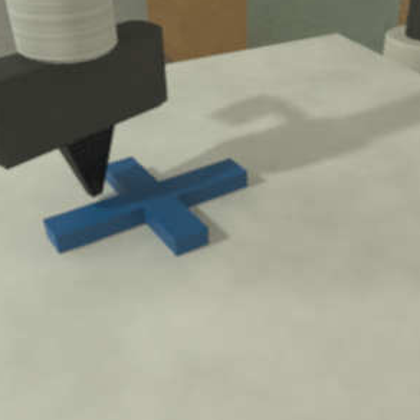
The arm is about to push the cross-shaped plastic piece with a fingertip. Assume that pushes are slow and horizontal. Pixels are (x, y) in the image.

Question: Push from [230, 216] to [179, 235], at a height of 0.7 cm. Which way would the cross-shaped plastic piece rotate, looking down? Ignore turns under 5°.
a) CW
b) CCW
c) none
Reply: a
